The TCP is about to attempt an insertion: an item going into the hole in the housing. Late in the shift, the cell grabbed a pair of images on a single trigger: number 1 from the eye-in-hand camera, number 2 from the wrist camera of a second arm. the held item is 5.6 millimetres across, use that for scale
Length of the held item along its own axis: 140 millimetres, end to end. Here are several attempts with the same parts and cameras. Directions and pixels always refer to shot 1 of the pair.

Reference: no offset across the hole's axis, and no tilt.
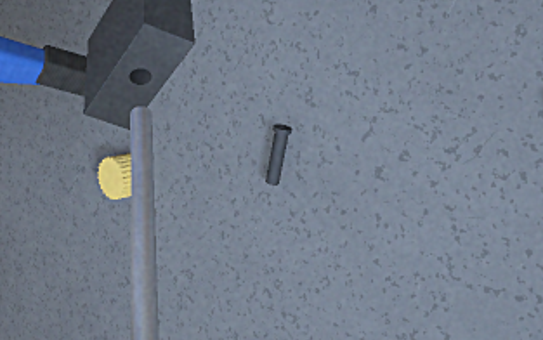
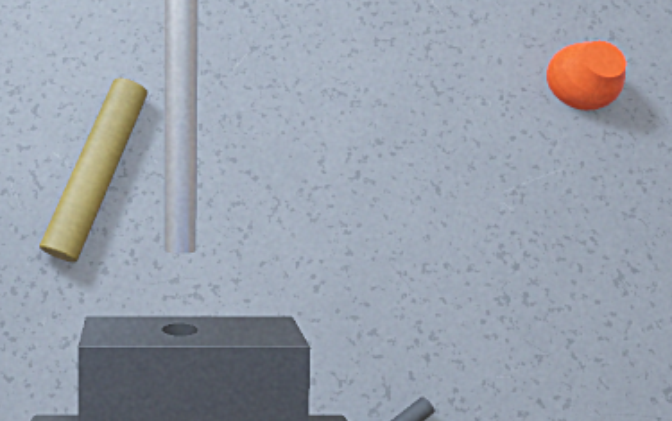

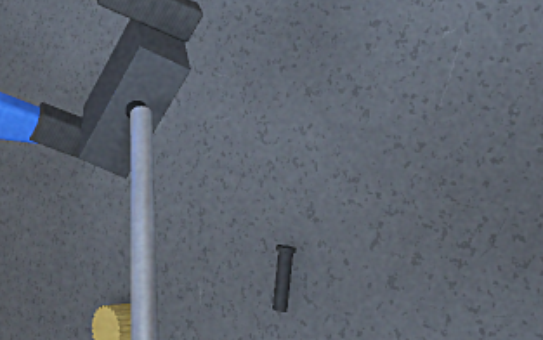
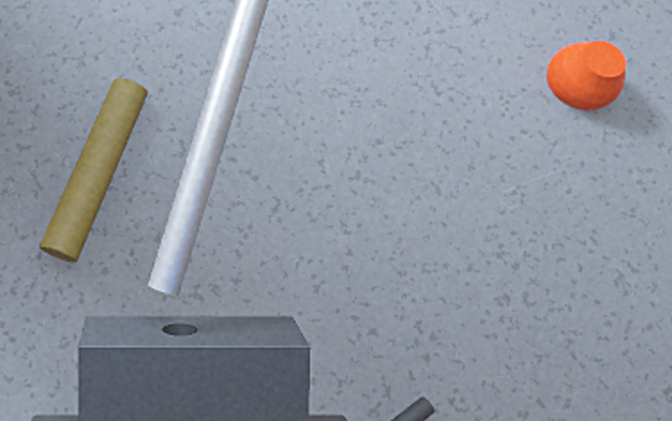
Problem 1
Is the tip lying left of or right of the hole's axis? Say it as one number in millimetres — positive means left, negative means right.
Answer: -1.1
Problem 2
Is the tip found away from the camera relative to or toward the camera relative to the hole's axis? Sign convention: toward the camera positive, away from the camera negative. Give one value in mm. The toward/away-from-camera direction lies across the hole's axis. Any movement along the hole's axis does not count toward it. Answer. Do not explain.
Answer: 2.7
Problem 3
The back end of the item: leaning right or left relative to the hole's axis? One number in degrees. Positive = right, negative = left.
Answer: -1
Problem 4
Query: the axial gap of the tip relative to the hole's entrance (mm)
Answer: 7.2 mm
